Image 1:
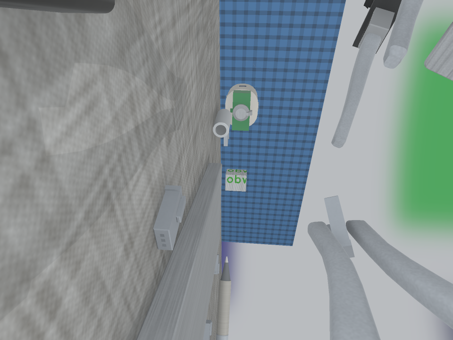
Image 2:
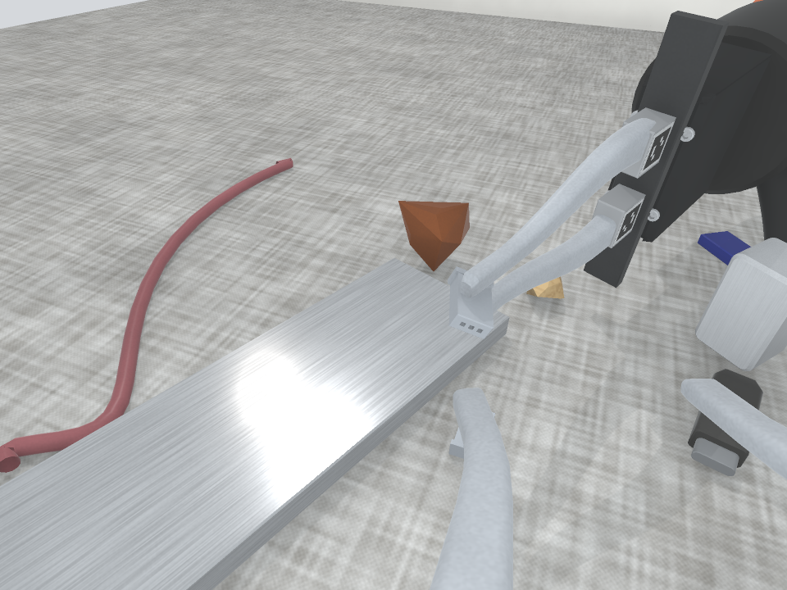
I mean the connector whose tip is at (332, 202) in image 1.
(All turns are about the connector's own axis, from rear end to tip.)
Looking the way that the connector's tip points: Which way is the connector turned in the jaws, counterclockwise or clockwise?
Counterclockwise
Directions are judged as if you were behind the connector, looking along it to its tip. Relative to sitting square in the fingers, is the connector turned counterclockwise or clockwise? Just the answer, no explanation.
Counterclockwise
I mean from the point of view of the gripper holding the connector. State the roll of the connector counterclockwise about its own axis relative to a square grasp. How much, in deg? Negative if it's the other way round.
22
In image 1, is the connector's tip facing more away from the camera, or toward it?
Away
